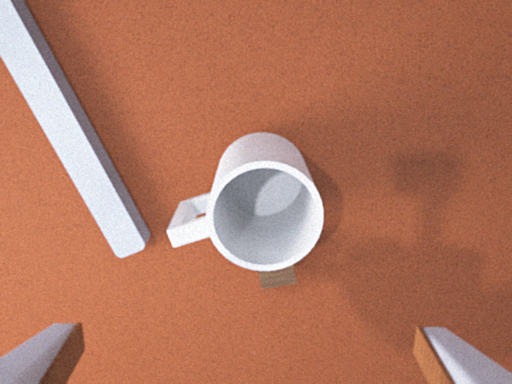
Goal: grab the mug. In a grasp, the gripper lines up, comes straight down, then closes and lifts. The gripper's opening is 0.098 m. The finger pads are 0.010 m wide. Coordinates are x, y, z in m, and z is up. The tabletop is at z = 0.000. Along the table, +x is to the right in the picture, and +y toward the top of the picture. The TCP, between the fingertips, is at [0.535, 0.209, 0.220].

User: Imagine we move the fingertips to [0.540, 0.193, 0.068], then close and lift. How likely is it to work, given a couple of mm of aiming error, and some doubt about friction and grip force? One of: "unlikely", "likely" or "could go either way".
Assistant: likely

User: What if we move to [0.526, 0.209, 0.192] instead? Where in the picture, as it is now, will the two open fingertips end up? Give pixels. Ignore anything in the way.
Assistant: [86, 287] and [363, 290]

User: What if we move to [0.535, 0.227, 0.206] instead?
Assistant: [93, 259] and [405, 263]
